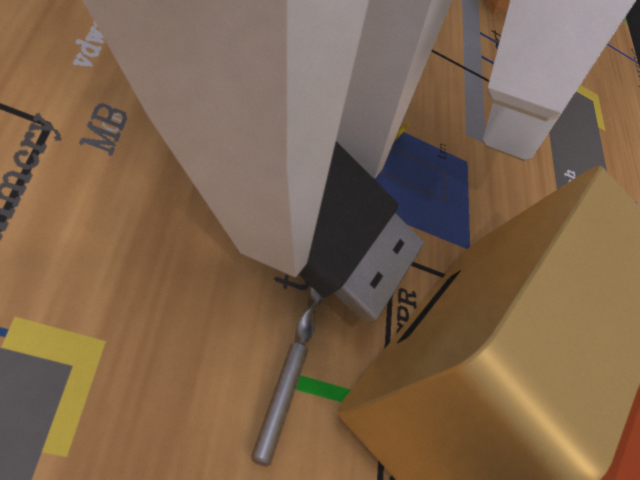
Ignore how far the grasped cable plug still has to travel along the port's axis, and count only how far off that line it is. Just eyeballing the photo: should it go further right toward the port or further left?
It should go further right.
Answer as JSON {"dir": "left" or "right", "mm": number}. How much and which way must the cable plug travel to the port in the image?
{"dir": "right", "mm": 2.1}
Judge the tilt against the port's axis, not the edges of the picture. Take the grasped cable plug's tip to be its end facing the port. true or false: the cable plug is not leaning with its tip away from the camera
false
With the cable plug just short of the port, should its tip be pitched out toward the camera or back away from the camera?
Out toward the camera
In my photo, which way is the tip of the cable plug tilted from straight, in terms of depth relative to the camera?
Away from the camera
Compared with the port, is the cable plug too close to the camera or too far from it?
Too close
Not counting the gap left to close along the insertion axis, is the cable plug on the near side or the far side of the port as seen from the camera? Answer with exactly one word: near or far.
near
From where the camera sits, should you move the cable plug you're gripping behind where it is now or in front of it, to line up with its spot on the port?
Behind
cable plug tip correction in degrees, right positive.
-3.1
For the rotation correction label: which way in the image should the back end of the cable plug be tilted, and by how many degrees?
Right, 3.1°
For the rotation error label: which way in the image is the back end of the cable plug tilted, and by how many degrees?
Left, 3.1°
